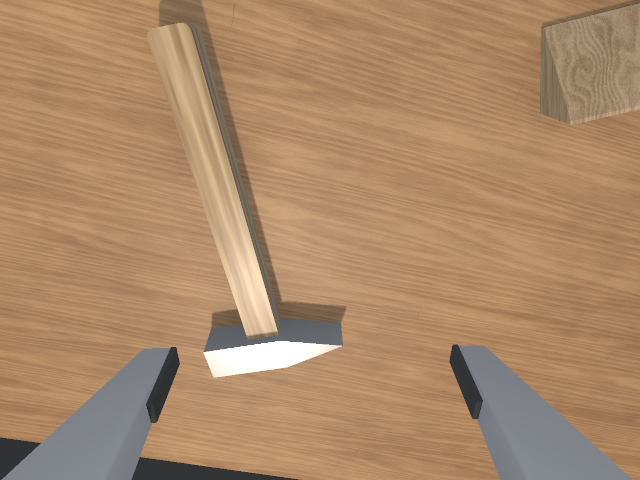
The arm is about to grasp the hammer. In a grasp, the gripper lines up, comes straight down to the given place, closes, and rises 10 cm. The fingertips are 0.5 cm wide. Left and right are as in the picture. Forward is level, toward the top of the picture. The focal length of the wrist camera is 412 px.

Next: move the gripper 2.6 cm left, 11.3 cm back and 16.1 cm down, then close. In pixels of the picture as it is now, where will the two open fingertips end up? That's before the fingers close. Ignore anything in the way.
[233, 313] and [323, 313]

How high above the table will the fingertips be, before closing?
0.6 cm

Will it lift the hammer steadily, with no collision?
Yes
